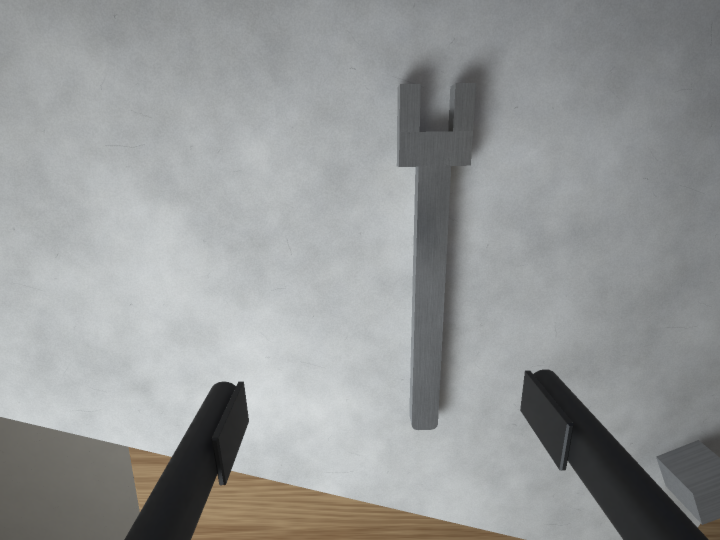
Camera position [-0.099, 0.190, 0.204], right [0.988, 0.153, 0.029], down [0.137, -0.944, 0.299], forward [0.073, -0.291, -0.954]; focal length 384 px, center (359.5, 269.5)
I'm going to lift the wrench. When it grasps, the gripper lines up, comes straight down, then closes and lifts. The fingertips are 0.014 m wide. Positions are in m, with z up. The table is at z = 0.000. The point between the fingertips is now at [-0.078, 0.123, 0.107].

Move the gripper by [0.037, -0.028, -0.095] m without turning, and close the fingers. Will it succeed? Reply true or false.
false

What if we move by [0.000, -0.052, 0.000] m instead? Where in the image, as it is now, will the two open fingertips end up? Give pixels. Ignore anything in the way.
[236, 533] and [479, 522]

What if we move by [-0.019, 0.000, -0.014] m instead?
[198, 368] and [449, 359]

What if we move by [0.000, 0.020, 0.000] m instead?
[251, 342] and [540, 331]
